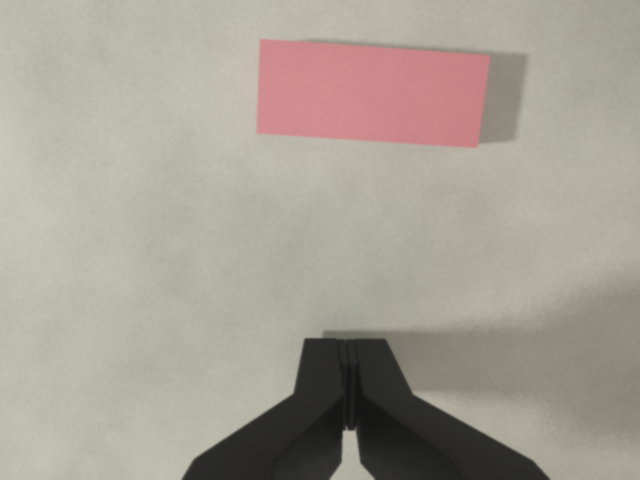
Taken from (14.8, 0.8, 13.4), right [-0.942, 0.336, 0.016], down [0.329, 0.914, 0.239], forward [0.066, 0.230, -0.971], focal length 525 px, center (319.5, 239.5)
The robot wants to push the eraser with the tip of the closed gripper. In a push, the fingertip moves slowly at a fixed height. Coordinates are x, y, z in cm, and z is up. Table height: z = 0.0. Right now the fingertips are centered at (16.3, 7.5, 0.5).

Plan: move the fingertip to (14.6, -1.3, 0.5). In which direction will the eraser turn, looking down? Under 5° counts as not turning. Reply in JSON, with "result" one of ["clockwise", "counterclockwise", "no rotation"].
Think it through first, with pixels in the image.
The push goes from (344, 369) to (288, 20).
In the image, it goes mostly up.
The center of mass is at (368, 95).
The push's line passes left of the center of mass.
Pushing up, left of the center of mass, turns it clockwise.
Answer: {"result": "clockwise"}
